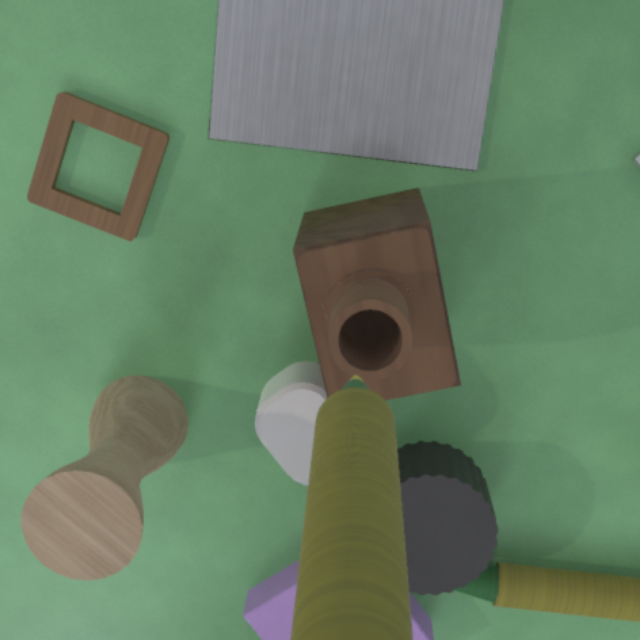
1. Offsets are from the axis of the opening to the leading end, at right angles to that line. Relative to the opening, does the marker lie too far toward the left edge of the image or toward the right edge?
It lies too far toward the left edge.
